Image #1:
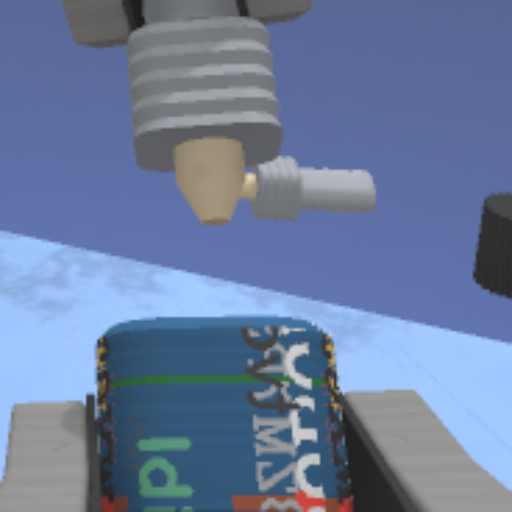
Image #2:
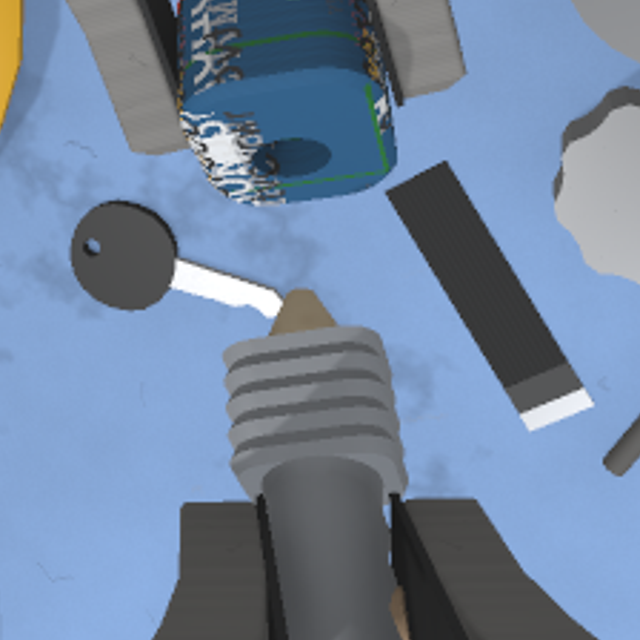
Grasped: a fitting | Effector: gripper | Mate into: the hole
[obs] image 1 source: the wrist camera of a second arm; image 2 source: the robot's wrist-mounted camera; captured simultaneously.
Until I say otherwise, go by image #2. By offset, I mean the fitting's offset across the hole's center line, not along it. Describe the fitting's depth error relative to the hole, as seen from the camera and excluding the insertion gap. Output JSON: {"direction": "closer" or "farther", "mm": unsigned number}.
{"direction": "farther", "mm": 4.6}

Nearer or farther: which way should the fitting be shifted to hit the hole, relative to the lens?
Nearer

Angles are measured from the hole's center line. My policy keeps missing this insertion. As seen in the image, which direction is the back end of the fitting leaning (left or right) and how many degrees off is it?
Right, 2 degrees

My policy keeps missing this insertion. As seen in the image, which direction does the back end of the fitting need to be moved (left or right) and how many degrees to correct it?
Left, 2 degrees

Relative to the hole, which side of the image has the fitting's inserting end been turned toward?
Left

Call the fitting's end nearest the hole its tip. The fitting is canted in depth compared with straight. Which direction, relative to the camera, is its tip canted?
Away from the camera
